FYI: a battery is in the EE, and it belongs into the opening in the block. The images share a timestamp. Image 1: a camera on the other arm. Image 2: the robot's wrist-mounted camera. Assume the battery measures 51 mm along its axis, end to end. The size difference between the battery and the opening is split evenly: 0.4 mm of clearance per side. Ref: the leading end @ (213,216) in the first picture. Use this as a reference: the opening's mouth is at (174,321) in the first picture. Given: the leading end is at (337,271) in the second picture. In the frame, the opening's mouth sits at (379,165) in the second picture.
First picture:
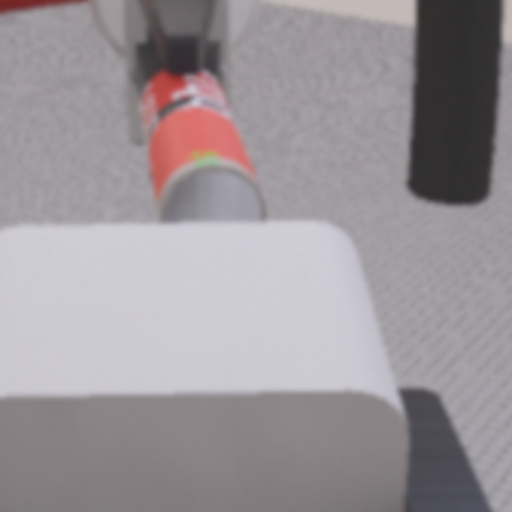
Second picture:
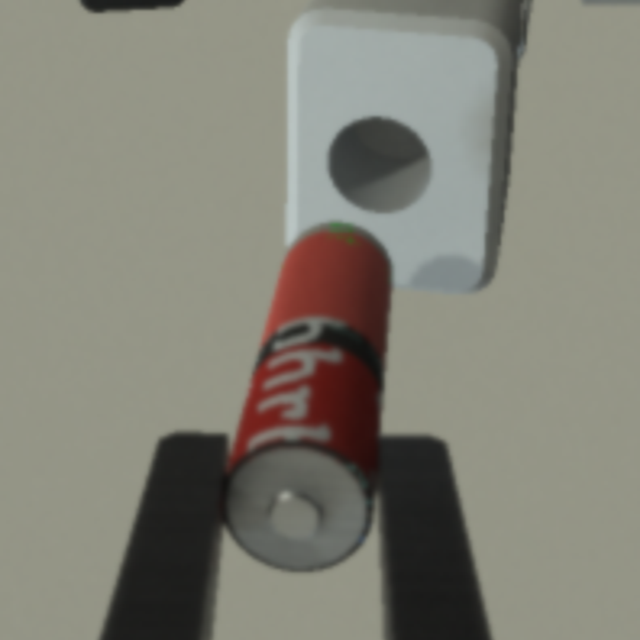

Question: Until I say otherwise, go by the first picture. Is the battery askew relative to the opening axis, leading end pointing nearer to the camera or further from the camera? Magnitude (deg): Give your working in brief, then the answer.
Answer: Leading end at (213,216)
50 mm back along its center line: (182,105)
If it were straight, that would be at (202,76)
The difference has a component of 27.7 px further from the camera
At about 5.41 px/mm, that's 27.7 / 5.41 = 5.1 mm
Its rear end leans asin(5.1 / 50) = 6° that way, so its leading end points nearer to the camera
=> nearer, 6 degrees
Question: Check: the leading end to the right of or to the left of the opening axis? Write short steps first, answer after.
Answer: Leading end at (213,216), opening at (174,321)
Gap along the axis ≈ 21.9 mm
Pushed straight in, it lands at (220,306)
Its miss has a component of 46.0 px to the right
Scale that way ≈ 8.65 px/mm
Offset = 46.0 / 8.65 = 5.3 mm
=> right
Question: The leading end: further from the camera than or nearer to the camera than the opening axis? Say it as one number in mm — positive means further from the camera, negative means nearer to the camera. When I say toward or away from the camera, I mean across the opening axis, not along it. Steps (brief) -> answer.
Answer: The first picture: leading end at (213,216), opening at (174,321)
The second picture: leading end at (337,271), opening at (379,165)
Let g be the gap along the axis, d the offset away from the first picture's camera, and s the offset to the right in the first picture
s ≈ 5.3 mm
In the first picture it looks 13.5 mm out along the axis: 0.55 g - 0.84 d + 0.03 s = 13.5
In the second picture it looks -0.3 mm across the axis (right is positive): 0.97 d + 0.25 s = -0.3
Solving: g = 21.7 mm, d = -1.7 mm
=> -1.7
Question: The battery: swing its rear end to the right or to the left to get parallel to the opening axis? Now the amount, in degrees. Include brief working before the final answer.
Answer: Leading end at (213,216)
50 mm back along its center line: (182,105)
If it were straight, that would be at (202,76)
The difference has a component of 20.8 px to the left
At about 5.86 px/mm, that's 20.8 / 5.86 = 3.5 mm
Its rear end leans asin(3.5 / 50) = 4° that way, so its leading end points to the right
=> right, 4 degrees
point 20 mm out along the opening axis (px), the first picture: (173,236)
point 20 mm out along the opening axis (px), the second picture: (355,230)
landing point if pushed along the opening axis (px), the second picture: (365,197)
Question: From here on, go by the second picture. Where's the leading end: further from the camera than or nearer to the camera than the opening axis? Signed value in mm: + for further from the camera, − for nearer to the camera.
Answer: +5.6
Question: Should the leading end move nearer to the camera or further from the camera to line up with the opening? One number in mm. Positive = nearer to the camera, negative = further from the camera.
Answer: +5.6
